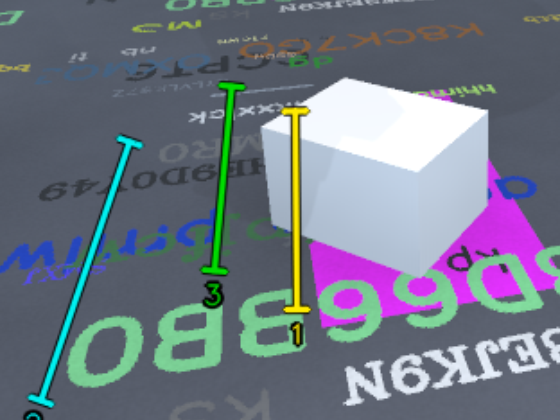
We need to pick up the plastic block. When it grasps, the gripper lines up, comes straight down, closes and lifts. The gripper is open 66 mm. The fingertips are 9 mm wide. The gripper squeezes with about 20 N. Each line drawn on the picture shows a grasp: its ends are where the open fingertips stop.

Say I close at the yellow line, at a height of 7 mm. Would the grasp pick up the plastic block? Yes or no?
No
